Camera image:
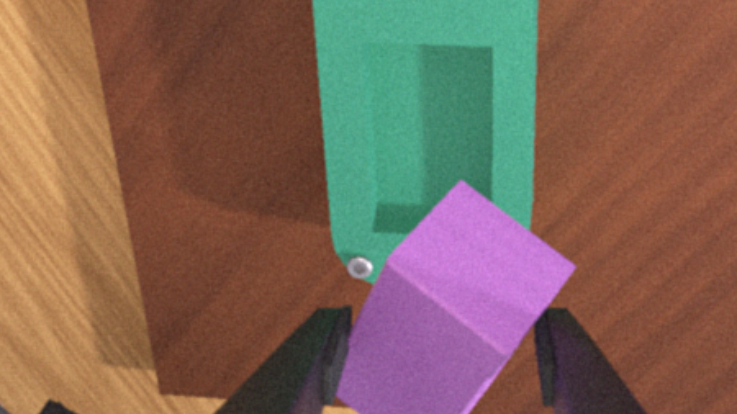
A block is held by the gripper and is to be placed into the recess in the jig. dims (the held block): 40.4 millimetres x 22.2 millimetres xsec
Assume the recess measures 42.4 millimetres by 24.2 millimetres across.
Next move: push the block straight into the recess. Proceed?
No. Tilt the block's tail end 24° right and 12° to the near side, pivoting on its leading end. Twist it 25° counterclockwise, as seen from its tail end. Shift the block 14 mm left and 4 mm to the near side. Then guide it straight in.
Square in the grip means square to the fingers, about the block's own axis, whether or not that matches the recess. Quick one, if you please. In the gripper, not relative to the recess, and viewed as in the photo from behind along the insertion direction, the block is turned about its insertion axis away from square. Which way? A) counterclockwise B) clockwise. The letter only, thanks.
B
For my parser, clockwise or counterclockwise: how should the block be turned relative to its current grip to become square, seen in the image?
counterclockwise
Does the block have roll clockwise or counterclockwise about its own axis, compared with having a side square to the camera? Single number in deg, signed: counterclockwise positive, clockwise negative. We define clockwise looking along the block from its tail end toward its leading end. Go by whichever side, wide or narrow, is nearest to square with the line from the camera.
5
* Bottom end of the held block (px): (477, 287)
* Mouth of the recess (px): (429, 144)
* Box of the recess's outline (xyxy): [361, 41, 493, 238]
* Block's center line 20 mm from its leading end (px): (411, 366)
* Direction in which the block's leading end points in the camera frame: [0.53, -0.54, 0.66]
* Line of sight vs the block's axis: 53°
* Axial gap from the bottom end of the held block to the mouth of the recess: 35 mm
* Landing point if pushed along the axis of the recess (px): (495, 175)
